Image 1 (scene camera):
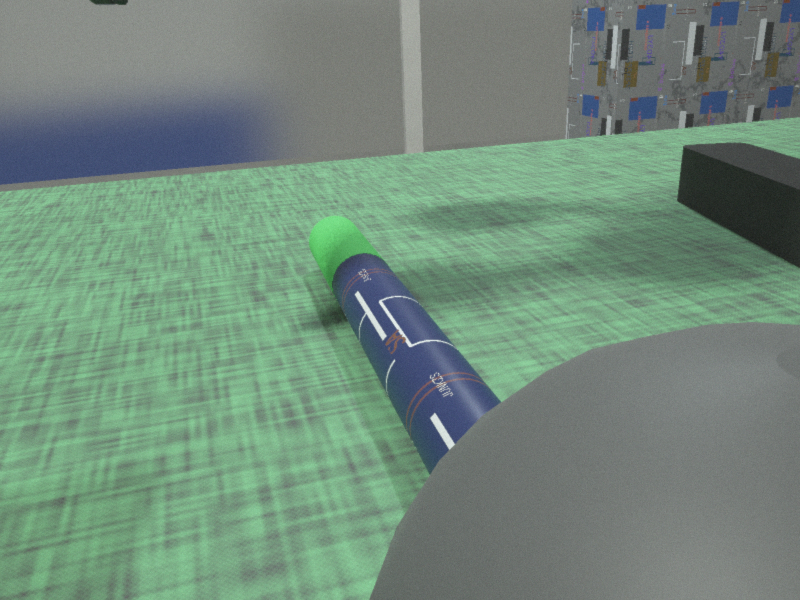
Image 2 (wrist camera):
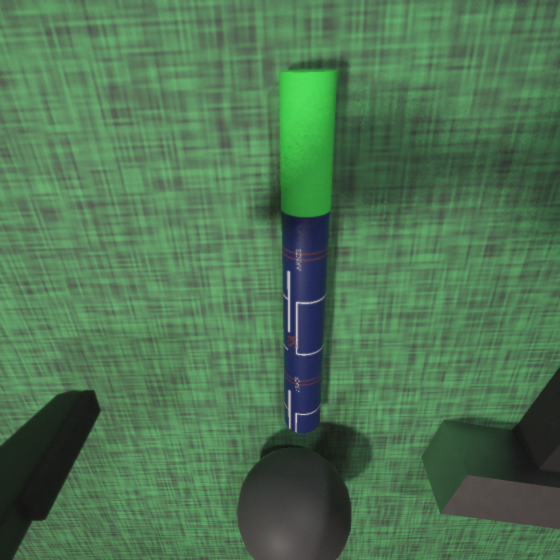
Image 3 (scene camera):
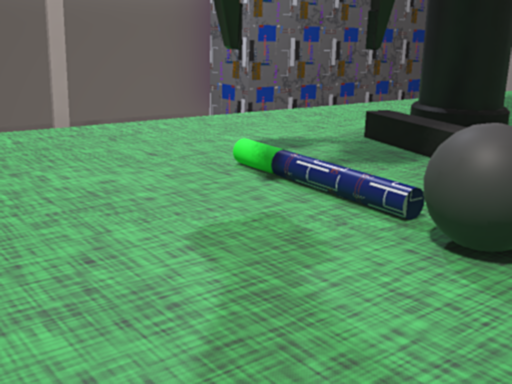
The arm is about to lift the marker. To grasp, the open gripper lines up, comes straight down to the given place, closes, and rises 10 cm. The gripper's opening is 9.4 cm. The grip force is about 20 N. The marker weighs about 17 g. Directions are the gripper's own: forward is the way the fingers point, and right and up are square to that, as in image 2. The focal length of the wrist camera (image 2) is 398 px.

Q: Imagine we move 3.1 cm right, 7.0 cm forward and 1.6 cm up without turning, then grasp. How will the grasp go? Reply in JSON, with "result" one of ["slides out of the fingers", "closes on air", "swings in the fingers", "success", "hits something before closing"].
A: {"result": "success"}
